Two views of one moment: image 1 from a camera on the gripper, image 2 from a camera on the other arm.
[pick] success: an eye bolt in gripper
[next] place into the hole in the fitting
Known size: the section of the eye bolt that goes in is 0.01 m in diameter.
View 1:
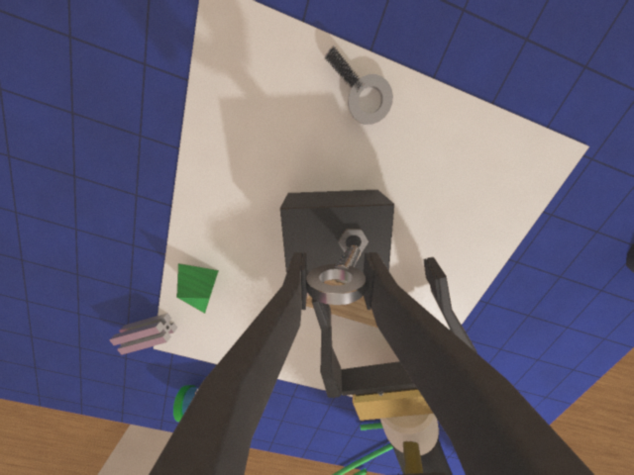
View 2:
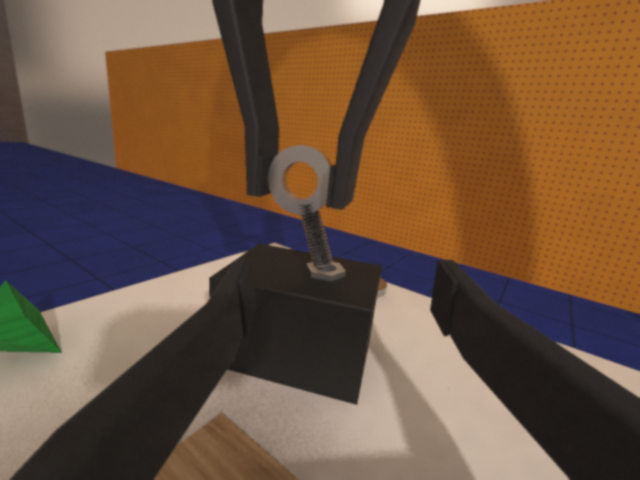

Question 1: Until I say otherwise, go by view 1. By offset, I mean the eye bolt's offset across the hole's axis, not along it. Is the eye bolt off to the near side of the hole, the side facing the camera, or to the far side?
far
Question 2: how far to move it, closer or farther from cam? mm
closer, 5 mm
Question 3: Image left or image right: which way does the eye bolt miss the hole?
Image left
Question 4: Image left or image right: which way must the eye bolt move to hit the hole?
Image right
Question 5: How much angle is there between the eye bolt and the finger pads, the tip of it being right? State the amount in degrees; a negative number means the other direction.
+21
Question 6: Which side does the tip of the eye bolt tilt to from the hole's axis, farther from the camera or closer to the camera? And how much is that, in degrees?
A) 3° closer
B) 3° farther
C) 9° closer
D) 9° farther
D
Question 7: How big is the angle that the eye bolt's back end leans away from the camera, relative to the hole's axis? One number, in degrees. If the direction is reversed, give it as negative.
-9
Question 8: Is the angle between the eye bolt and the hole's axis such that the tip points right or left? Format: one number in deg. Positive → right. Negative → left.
+19
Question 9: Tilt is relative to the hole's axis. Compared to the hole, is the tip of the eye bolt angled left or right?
Right.
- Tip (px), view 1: (353, 251)
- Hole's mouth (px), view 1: (353, 242)
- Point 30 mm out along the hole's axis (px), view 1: (360, 263)
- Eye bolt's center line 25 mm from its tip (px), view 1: (343, 268)
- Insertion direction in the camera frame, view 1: [0.00, -0.38, 0.93]
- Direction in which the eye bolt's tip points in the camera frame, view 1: [0.35, -0.33, 0.88]
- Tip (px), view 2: (323, 264)
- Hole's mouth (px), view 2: (325, 267)
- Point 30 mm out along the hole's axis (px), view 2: (332, 208)
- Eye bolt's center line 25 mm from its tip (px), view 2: (310, 214)
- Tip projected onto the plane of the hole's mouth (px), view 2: (322, 271)
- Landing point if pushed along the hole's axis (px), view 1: (352, 249)
